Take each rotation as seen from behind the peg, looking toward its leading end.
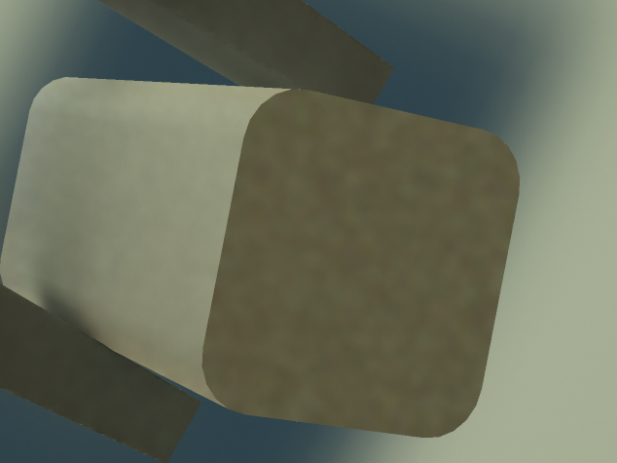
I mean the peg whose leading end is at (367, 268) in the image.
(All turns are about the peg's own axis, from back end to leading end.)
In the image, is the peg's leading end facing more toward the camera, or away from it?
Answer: Toward
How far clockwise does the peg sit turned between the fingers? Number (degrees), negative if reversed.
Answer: 21
